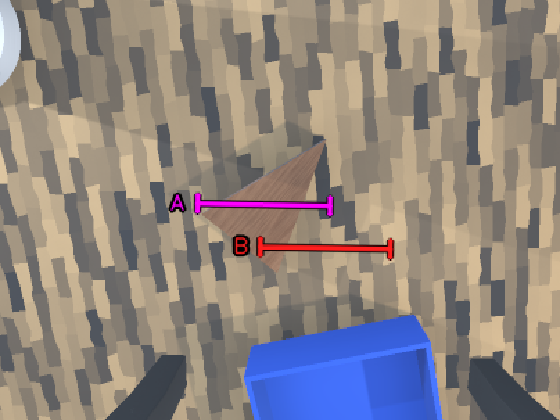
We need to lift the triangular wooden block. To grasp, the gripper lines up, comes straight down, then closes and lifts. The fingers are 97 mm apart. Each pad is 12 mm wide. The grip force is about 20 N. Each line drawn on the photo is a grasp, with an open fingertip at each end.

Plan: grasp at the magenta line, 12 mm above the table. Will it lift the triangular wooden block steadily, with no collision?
Yes.
